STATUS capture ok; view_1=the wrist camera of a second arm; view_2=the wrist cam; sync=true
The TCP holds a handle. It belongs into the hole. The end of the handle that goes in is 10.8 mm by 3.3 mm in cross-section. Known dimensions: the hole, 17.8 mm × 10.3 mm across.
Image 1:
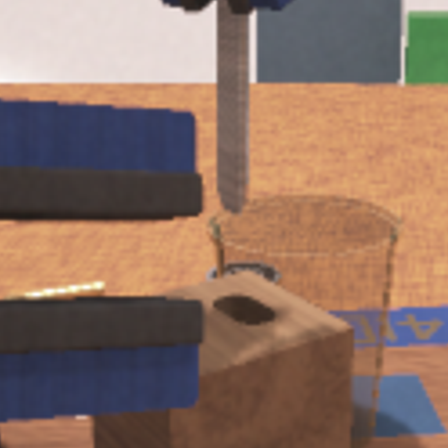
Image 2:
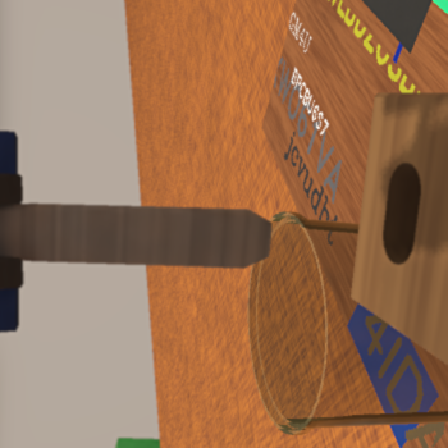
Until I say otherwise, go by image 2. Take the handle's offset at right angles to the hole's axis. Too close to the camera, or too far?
Too far.

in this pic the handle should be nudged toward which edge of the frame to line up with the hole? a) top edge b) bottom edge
a

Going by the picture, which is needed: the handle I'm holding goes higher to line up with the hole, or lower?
higher

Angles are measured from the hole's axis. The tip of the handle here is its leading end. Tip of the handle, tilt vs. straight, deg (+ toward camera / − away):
2°

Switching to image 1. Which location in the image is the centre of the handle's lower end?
(231, 210)

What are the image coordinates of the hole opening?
(244, 309)

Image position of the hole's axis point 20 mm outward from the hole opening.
(242, 225)

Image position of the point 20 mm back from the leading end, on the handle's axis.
(232, 122)

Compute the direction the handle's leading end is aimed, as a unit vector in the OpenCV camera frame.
[0.00, 0.94, 0.33]

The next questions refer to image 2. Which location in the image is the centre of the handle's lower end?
(269, 239)

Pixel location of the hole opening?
(400, 213)

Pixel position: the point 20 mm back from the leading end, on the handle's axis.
(155, 236)

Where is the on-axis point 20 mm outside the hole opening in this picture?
(284, 211)

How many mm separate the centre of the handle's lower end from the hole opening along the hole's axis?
22.0 mm

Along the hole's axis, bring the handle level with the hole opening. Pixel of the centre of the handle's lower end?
(395, 242)

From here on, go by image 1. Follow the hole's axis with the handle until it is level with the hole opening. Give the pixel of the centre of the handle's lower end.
(234, 301)

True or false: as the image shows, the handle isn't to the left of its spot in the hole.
False

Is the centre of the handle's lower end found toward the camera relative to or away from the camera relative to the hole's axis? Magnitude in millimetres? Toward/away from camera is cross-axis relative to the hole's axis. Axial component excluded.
4.7 mm away

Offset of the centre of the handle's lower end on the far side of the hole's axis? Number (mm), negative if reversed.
4.7
